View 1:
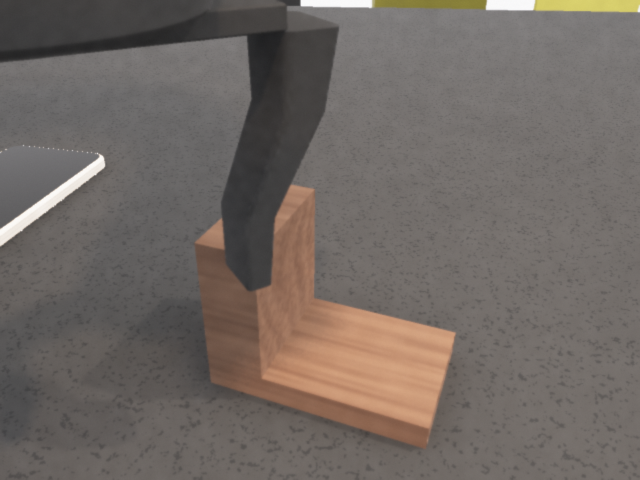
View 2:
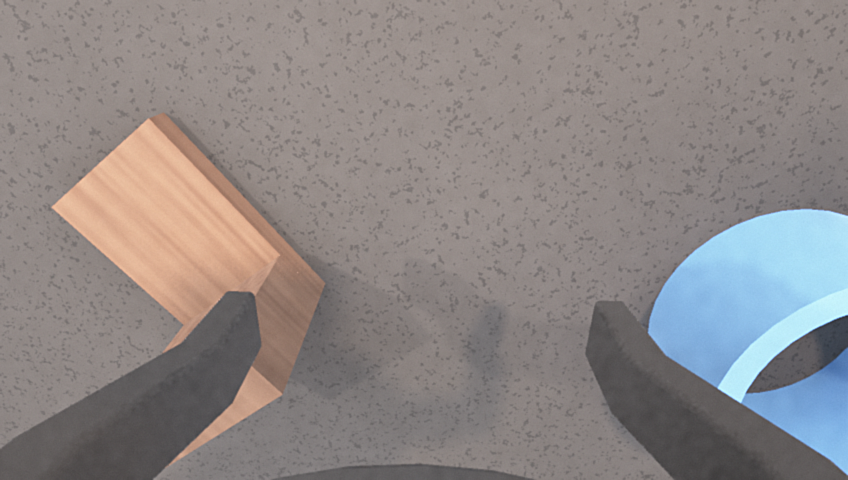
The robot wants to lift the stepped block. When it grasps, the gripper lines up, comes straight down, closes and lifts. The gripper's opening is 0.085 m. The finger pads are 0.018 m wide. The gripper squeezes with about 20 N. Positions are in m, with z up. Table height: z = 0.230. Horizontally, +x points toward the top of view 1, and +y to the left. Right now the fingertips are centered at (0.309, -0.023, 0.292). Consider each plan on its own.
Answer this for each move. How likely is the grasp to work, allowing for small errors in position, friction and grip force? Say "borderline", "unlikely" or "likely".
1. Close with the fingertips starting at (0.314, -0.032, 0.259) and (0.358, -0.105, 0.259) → unlikely
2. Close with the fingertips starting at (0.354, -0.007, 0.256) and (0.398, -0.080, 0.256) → borderline
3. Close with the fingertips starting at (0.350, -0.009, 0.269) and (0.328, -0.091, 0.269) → unlikely
